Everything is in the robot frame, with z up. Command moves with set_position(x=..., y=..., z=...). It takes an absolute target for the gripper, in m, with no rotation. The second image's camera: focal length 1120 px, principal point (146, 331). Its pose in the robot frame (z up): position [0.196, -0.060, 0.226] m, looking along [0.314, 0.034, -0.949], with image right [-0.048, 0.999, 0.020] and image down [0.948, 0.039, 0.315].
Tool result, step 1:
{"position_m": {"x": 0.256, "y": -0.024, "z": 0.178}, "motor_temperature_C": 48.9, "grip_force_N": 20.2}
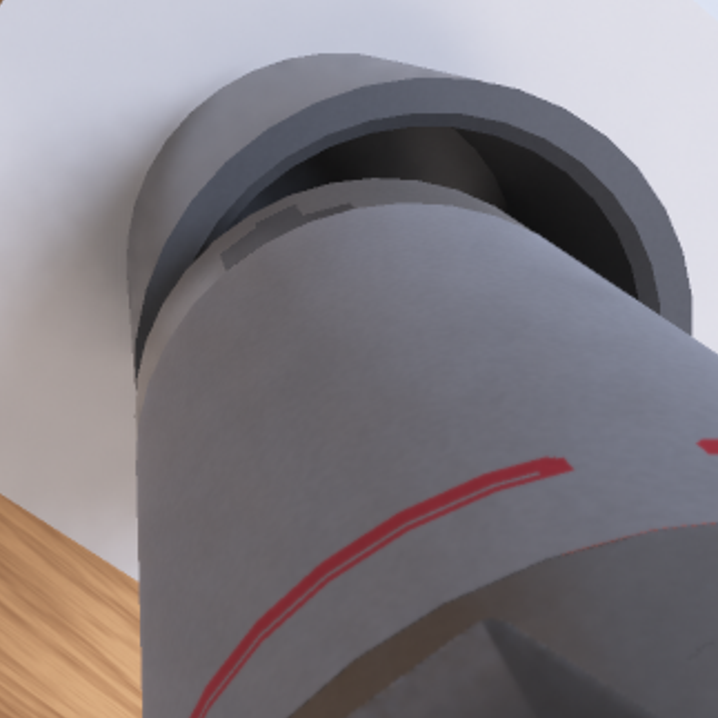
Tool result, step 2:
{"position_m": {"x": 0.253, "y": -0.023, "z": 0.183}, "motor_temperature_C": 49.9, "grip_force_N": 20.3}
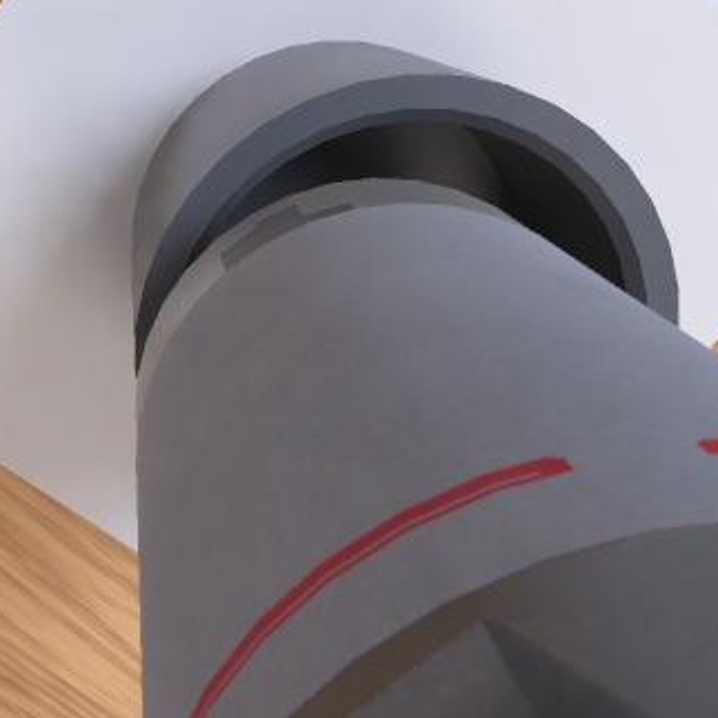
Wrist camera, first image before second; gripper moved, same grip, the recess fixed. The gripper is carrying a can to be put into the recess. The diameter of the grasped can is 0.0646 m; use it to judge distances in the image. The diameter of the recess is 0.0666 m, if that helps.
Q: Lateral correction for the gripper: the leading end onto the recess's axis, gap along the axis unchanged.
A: set_position(x=0.248, y=-0.016, z=0.183)
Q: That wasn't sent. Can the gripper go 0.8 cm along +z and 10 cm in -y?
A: set_position(x=0.253, y=-0.123, z=0.191)
